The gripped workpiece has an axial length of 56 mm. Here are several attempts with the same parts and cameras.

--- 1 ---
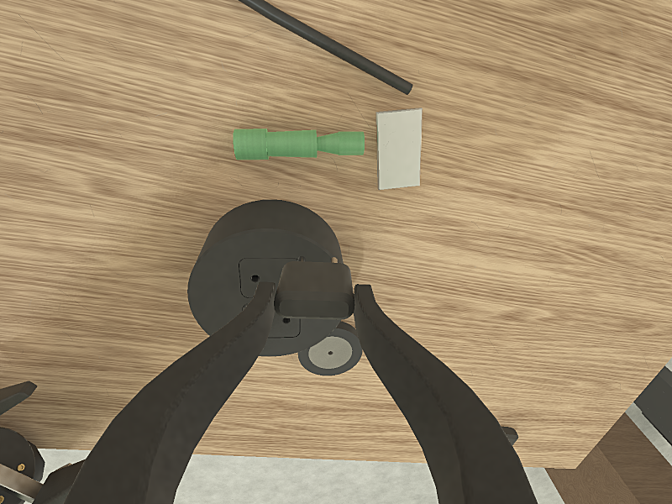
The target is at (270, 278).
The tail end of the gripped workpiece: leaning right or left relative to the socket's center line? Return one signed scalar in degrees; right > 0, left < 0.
-5
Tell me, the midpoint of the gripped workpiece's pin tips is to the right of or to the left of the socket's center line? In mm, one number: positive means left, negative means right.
-28
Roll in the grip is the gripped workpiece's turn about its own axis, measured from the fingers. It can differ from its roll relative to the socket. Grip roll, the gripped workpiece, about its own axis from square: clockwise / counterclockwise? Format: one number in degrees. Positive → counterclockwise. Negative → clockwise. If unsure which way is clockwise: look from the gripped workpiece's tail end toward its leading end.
0
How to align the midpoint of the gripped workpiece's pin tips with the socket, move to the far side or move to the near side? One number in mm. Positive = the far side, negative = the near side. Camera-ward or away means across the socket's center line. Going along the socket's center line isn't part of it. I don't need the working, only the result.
19
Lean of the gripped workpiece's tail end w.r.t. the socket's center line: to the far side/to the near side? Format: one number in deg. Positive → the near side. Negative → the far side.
8
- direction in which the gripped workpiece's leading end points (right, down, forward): [-0.03, -0.36, 0.93]

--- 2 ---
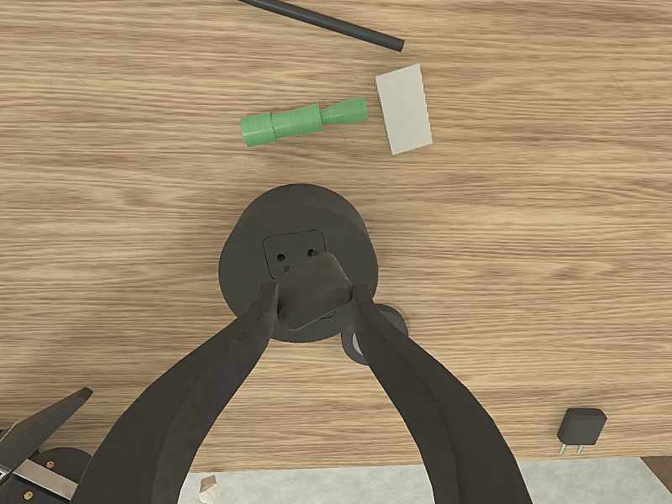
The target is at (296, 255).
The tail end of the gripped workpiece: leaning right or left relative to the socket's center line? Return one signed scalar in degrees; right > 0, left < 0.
10
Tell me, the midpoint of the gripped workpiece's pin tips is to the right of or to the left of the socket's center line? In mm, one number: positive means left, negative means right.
-3
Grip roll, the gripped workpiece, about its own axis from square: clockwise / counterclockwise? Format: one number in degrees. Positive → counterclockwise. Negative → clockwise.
28
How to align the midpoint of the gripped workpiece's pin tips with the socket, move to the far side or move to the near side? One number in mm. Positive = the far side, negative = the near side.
3
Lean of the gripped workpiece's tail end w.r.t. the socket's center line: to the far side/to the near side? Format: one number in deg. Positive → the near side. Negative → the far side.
4
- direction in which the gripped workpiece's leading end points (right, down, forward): [-0.23, -0.34, 0.91]

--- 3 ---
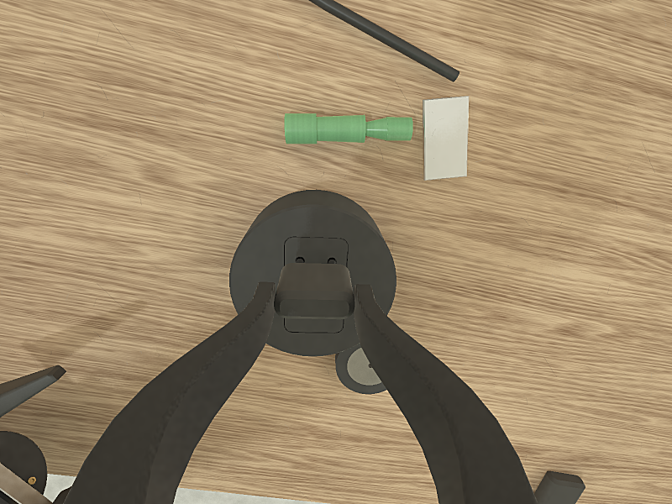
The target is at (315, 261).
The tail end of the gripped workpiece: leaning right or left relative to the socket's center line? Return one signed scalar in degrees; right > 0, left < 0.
0
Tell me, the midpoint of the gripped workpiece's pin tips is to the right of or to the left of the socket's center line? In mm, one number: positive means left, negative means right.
0
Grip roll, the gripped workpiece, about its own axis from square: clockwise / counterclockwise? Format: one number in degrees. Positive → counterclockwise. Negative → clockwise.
0
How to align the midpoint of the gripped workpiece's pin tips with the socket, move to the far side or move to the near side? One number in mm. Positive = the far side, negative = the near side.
0
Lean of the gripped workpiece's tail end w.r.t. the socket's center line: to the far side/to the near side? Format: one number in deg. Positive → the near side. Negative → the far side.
0
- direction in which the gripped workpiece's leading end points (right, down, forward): [-0.05, -0.33, 0.94]

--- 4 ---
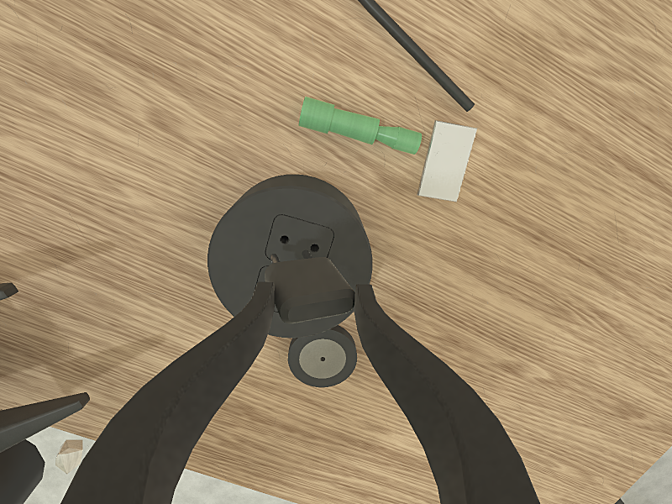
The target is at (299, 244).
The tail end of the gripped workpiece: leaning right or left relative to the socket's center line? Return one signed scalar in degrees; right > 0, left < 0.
20
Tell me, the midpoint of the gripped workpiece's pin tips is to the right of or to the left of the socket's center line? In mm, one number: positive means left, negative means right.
5
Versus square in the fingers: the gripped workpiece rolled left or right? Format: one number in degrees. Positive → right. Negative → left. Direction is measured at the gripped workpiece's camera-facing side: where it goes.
1
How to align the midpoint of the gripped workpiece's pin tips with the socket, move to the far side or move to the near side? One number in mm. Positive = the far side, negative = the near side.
-3
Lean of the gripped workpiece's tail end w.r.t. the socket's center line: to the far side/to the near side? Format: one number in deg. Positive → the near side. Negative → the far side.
-4
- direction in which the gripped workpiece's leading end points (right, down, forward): [-0.38, -0.42, 0.82]

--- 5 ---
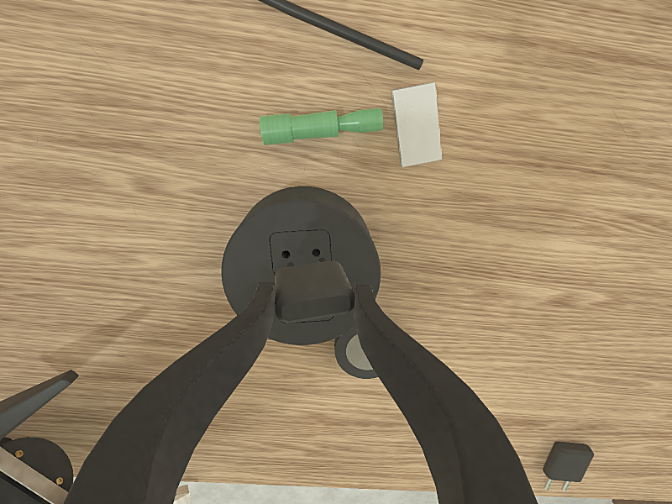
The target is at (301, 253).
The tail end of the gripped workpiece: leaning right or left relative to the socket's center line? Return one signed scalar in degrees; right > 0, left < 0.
7
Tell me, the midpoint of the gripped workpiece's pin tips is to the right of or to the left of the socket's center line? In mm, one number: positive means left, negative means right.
-4
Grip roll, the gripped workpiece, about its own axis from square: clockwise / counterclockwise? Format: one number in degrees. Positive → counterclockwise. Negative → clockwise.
8
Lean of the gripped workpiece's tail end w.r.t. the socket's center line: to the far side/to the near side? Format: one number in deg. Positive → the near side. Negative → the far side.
1
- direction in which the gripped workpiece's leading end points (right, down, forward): [-0.17, -0.32, 0.93]

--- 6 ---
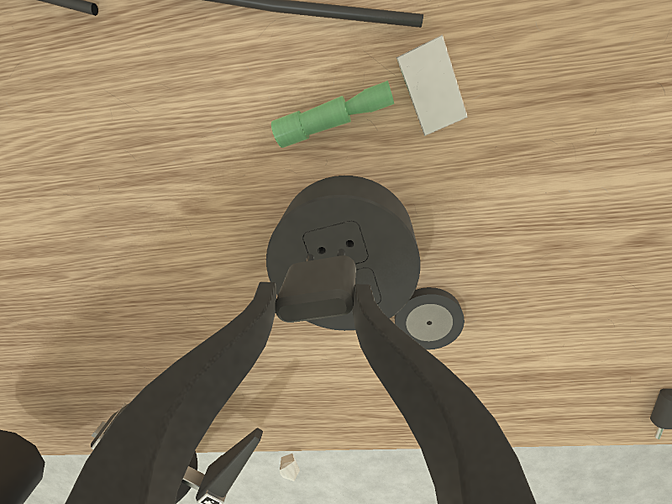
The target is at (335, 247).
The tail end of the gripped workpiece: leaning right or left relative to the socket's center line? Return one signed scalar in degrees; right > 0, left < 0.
0
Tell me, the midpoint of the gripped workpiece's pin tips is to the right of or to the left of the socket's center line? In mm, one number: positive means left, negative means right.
5
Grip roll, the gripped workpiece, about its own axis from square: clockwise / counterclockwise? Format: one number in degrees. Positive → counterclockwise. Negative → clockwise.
16
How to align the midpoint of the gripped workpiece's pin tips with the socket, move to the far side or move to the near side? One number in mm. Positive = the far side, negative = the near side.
4
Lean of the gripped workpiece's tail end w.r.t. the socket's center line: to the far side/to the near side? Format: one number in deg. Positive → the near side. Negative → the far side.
0
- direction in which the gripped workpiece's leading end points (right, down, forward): [0.08, -0.43, 0.90]

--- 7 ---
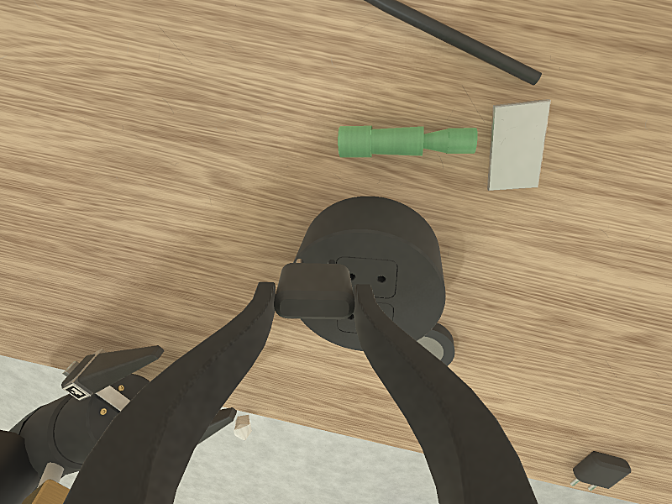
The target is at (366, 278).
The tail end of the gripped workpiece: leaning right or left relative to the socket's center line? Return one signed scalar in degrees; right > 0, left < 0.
8
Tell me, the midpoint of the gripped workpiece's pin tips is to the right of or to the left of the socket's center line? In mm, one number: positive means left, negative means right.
32
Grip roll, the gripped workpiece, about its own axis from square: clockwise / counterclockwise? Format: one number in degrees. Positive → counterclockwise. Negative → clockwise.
0
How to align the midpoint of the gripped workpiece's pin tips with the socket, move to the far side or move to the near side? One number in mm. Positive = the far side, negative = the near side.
9
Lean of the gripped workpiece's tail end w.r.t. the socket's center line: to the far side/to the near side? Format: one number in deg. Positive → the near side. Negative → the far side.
16
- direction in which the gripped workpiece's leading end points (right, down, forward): [-0.05, -0.33, 0.94]

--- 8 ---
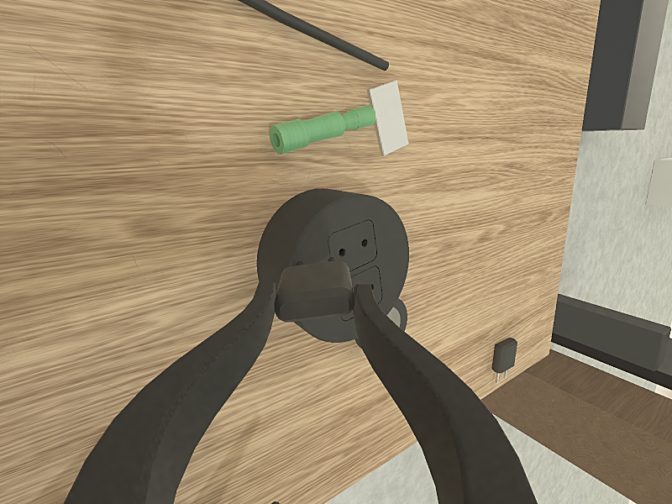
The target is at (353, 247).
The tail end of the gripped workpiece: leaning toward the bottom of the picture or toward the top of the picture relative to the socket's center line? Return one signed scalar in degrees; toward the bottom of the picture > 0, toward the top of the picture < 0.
18
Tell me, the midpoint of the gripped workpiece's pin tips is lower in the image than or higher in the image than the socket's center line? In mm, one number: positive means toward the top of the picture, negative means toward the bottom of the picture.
-17
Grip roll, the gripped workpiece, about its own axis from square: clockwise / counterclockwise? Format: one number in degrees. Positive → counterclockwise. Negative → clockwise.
10
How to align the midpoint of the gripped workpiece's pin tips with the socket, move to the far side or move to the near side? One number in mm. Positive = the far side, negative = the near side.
29
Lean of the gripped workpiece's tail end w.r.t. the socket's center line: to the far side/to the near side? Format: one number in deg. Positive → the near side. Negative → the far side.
28
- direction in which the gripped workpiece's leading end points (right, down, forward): [-0.05, -0.33, 0.94]
